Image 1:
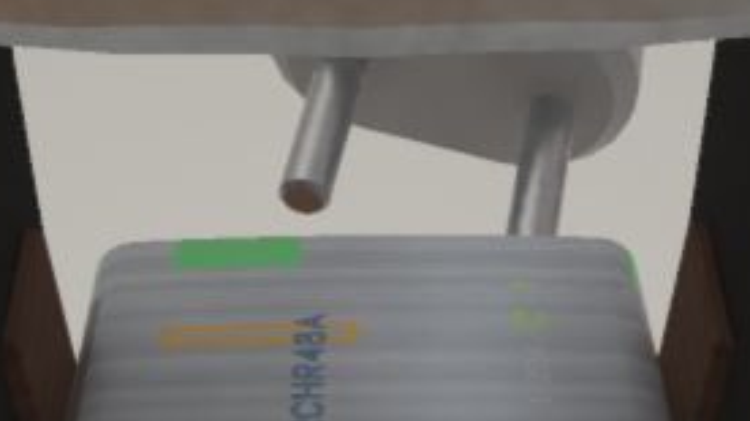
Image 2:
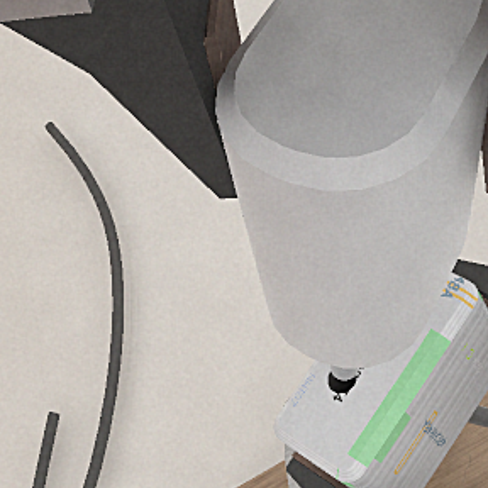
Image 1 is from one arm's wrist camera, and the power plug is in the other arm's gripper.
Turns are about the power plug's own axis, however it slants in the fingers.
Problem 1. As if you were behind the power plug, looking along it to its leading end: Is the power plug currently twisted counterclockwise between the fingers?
no
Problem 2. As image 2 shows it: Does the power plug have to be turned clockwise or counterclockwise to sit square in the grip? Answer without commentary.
counterclockwise
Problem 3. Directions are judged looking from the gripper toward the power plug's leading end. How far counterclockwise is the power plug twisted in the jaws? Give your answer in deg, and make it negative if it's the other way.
-26
